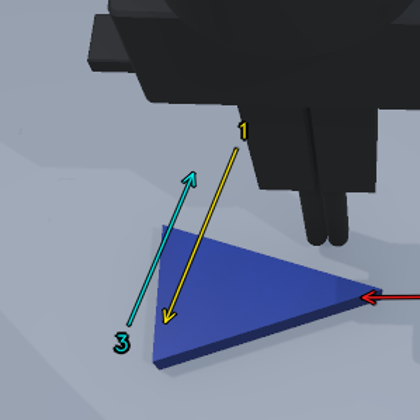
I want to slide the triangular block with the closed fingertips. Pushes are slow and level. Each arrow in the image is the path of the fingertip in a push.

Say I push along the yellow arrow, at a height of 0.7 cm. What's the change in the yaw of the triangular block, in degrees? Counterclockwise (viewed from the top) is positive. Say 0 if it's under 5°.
52
